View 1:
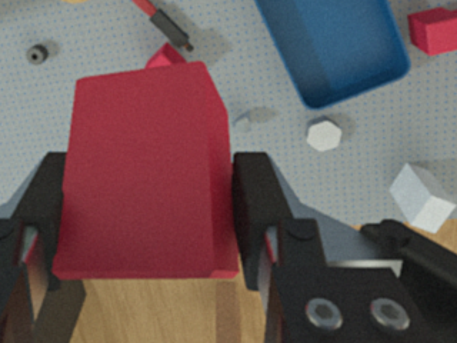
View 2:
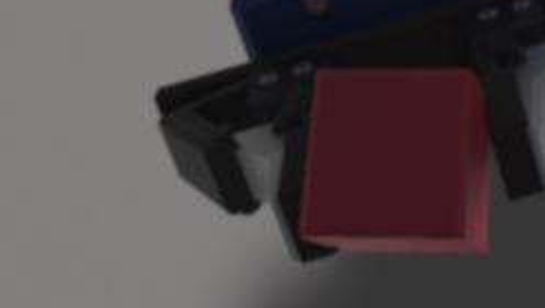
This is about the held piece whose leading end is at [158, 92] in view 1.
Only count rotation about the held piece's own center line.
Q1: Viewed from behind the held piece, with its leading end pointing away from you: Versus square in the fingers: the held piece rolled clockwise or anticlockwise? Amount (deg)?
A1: anticlockwise, 16 degrees
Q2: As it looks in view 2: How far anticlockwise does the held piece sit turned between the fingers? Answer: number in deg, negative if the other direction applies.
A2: -16
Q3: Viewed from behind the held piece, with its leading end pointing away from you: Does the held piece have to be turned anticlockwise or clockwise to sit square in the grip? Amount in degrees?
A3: clockwise, 16 degrees
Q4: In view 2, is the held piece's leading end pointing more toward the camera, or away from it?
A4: toward
